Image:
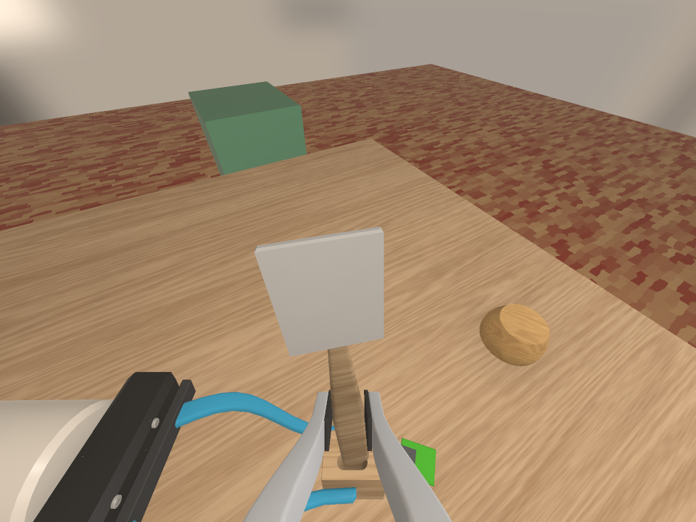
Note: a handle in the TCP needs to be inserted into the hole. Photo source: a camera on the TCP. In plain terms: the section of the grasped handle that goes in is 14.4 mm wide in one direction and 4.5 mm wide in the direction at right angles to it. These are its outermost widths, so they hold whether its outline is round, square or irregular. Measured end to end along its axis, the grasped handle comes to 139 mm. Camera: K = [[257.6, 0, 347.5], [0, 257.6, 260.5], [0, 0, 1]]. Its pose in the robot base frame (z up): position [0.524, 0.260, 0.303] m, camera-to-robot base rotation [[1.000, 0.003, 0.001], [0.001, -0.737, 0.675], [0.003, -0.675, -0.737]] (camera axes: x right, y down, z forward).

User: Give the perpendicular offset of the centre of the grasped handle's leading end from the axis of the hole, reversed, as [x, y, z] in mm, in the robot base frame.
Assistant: [-2.1, 2.1, -0.5]
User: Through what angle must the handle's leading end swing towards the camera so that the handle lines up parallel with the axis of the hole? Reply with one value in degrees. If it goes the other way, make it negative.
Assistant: 0
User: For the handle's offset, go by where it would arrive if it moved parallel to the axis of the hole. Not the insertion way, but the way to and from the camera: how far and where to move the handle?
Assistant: 2.1 mm farther from the camera
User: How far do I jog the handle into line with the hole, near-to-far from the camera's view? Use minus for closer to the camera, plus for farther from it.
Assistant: +2.1 mm
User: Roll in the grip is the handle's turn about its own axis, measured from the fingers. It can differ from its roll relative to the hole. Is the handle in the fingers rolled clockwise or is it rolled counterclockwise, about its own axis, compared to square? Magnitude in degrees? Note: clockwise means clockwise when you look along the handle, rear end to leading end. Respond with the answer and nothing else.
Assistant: 10° counterclockwise
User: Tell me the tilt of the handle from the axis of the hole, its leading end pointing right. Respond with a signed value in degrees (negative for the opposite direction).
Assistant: 4
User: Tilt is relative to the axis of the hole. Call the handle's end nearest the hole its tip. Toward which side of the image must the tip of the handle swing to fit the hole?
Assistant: Left
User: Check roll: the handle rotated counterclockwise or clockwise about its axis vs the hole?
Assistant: Counterclockwise
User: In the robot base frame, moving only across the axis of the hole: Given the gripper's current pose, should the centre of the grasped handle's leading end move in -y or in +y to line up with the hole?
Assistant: +y
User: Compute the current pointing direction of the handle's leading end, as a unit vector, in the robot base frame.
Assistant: [0.08, -0.22, -0.97]
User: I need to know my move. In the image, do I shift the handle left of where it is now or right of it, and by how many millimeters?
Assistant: Left of it, 2.2 mm
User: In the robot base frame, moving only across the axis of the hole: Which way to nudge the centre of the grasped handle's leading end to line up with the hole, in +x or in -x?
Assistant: -x
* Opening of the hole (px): [352, 461]
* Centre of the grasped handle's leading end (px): [356, 460]
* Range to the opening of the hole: 18.5 cm
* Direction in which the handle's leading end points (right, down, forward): [0.08, 0.82, 0.57]
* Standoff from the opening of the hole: 9.2 mm
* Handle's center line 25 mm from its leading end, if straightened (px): [356, 440]
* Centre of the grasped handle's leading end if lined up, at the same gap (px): [352, 455]
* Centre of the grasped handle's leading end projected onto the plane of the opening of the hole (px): [356, 466]
